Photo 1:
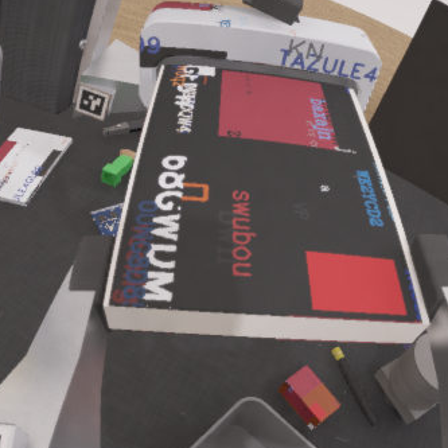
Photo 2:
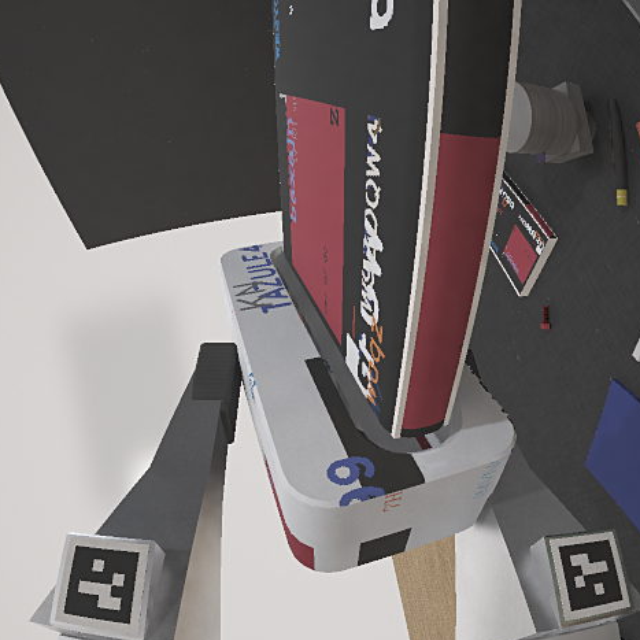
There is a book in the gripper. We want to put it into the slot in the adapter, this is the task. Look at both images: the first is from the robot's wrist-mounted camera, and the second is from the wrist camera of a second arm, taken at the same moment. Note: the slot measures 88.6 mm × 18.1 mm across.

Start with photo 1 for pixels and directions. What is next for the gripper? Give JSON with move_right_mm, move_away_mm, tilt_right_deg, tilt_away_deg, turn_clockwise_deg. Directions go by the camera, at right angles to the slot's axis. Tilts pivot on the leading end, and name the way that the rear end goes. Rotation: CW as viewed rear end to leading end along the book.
{"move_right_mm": 0.9, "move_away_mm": 0.0, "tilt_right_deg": 0, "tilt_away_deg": 0, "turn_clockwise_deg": 0}

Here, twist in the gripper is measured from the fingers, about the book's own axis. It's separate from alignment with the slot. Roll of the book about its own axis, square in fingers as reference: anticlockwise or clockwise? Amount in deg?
Clockwise, 7°

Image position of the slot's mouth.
(259, 84)

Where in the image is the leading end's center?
(256, 84)

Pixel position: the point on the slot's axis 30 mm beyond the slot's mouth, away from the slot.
(261, 122)

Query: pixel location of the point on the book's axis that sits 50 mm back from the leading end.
(261, 155)

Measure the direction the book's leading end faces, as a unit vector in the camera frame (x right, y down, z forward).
[-0.03, -0.84, 0.53]

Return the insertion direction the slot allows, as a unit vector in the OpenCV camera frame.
[-0.02, -0.84, 0.53]

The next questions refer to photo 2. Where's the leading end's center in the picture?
(345, 313)

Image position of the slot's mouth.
(343, 312)

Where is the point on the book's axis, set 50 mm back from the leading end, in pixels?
(349, 100)

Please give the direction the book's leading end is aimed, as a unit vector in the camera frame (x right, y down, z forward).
[0.01, 0.71, 0.70]

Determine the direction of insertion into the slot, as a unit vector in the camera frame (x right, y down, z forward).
[0.01, 0.71, 0.71]

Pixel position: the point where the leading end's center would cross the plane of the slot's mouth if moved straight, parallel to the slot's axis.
(345, 314)

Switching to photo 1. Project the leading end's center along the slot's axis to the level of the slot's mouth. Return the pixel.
(256, 84)
